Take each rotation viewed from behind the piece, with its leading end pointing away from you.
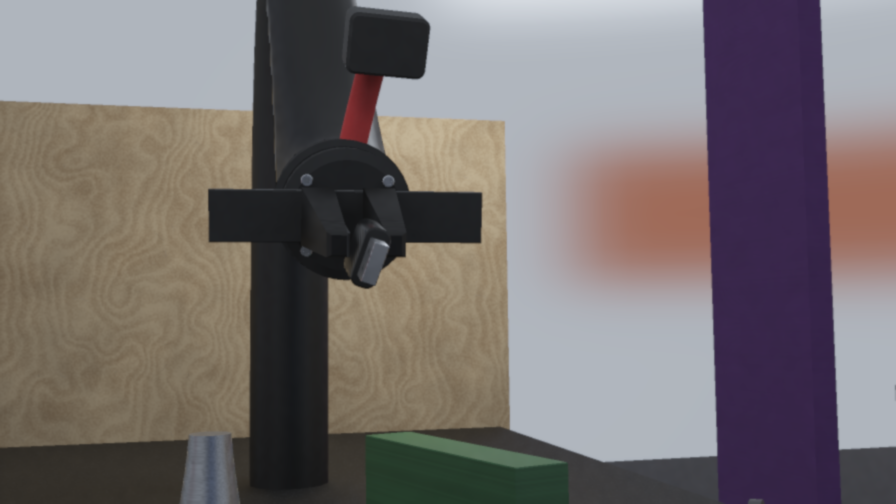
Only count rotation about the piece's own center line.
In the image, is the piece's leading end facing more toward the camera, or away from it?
Toward
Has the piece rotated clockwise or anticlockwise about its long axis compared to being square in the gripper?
Anticlockwise
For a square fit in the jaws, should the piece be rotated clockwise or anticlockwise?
Clockwise
